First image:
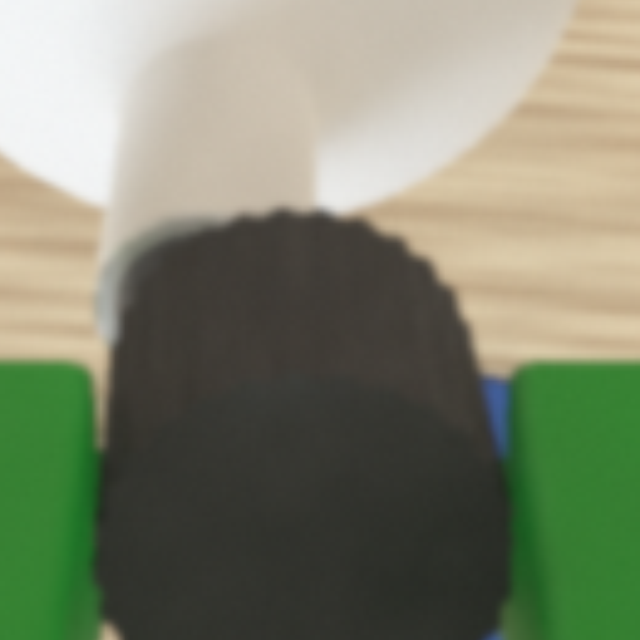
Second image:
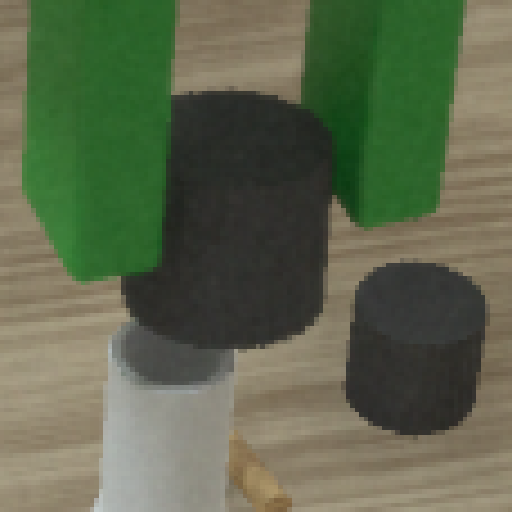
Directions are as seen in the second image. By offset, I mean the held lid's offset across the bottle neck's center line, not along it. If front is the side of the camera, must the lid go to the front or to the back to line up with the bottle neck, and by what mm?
To the front, 1.8 mm.
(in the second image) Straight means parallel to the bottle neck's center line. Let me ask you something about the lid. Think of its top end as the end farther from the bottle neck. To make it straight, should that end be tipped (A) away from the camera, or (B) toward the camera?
B
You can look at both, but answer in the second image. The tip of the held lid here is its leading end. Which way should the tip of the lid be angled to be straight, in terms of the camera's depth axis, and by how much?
Away from the camera, 8°
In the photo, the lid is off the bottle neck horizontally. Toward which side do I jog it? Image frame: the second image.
The left side
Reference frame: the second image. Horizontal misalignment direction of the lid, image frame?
right
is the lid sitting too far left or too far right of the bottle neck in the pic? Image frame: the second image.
too far right
